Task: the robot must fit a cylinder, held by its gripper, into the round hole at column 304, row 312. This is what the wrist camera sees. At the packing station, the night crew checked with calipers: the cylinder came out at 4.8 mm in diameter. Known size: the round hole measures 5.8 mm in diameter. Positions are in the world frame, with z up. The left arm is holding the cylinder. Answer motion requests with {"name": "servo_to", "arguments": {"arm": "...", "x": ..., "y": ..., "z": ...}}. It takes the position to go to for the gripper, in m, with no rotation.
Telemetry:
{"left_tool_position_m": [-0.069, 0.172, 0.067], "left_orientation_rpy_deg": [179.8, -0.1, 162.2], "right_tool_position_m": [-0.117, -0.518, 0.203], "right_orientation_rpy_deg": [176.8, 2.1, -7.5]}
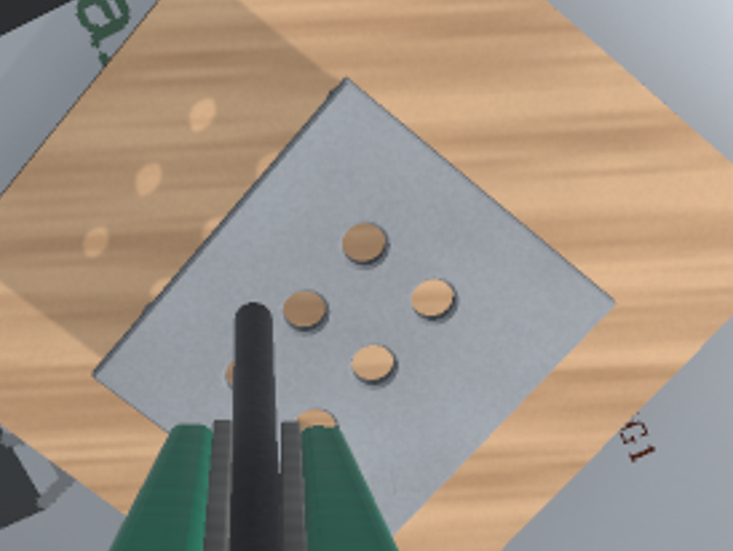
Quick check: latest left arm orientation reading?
[179.8, -0.1, 162.2]
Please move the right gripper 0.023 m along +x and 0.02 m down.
{"name": "servo_to", "arguments": {"arm": "right", "x": -0.094, "y": -0.518, "z": 0.183}}
